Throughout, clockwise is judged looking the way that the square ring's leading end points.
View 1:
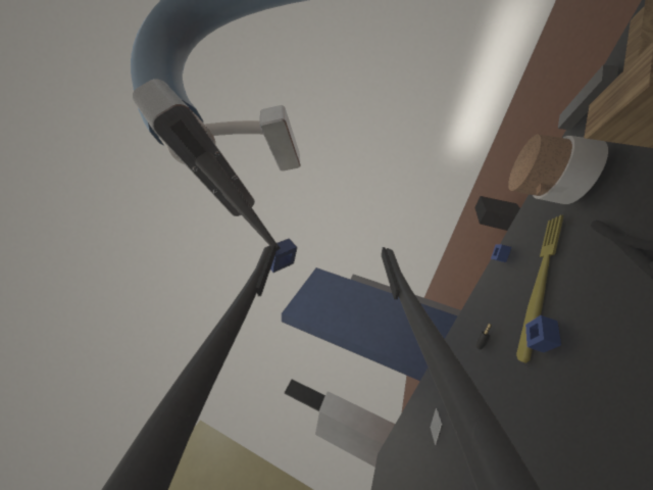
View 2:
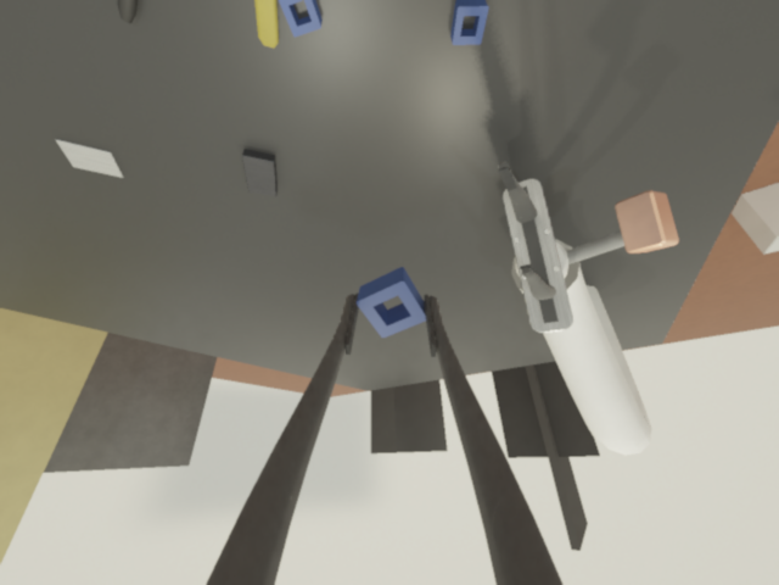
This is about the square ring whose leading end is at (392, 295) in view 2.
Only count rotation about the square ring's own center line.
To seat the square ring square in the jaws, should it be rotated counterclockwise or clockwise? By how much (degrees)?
clockwise, 30°

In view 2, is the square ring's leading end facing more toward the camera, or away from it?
away

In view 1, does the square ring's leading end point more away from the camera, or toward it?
toward

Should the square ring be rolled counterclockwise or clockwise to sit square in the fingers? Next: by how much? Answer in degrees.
clockwise, 30°
